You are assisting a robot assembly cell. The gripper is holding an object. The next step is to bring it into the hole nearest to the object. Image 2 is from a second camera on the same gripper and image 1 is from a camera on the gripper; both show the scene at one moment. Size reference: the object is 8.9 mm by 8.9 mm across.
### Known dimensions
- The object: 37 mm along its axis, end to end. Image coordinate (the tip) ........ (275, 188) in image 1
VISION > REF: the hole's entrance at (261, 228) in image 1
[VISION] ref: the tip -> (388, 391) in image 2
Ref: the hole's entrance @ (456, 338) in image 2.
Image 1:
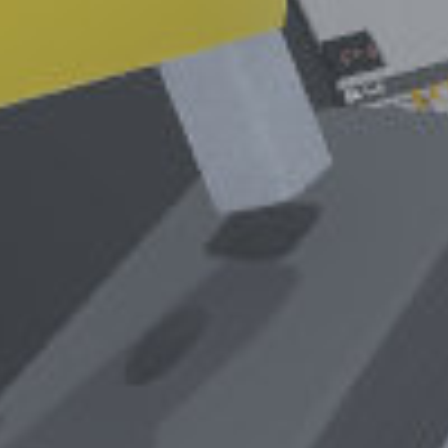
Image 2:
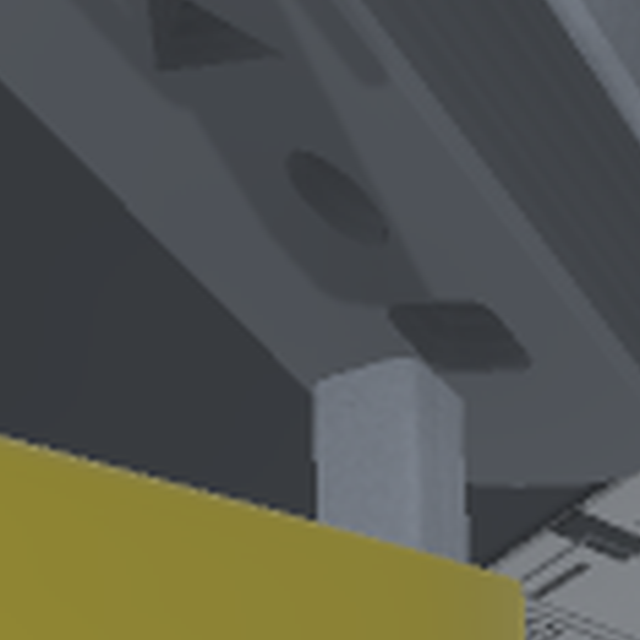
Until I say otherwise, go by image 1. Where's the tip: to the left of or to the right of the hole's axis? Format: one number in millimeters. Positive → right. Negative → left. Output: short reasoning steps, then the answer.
Tip at (275, 188), hole at (261, 228)
Gap along the axis ≈ 5.5 mm
Pushed straight in, it lands at (288, 240)
Its miss has a component of 23.5 px right
Scale that way ≈ 11.03 px/mm
Offset = 23.5 / 11.03 = 2.1 mm
Answer: 2.1

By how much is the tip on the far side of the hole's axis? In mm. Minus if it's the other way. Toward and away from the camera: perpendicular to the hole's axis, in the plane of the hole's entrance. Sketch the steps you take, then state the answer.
Image 1: tip at (275, 188), hole at (261, 228)
Image 2: tip at (388, 391), hole at (456, 338)
Let g be the gap along the axis, d the offset away from image 1's camera, and s the offset to the right in image 1
s ≈ 2.1 mm
In image 1 it looks 3.1 mm out along the axis: 0.87 g + 0.5 d = 3.1
In image 2 it looks -3.9 mm across the axis (right is positive): 0.94 d - 0.34 s = -3.9
Solving: g = 5.5 mm, d = -3.4 mm
Answer: -3.4

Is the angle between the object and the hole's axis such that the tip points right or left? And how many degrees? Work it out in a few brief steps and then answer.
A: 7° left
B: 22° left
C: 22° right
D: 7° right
Tip at (275, 188)
10 mm back along its center line: (235, 87)
If it were straight, that would be at (251, 90)
The difference has a component of 14.4 px left
At about 11.45 px/mm, that's 14.4 / 11.45 = 1.3 mm
Its back end leans asin(1.3 / 10) = 7° that way, so its tip points right
Answer: D

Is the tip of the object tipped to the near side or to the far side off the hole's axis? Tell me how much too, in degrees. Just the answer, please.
13° to the near side

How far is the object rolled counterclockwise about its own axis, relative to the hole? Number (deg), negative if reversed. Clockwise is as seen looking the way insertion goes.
0
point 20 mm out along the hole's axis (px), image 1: (212, 36)
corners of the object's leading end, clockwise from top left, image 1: (211, 217), (260, 175), (339, 159), (292, 202)
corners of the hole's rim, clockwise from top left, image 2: (375, 309), (481, 301), (536, 367), (433, 374)
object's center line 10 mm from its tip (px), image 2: (392, 509)
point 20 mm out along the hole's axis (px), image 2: (395, 569)
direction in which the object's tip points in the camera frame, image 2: [-0.08, -0.92, 0.38]
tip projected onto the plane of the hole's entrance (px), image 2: (405, 330)

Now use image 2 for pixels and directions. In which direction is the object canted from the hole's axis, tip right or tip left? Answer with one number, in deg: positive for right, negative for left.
-15

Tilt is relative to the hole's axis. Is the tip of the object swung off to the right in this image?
No.
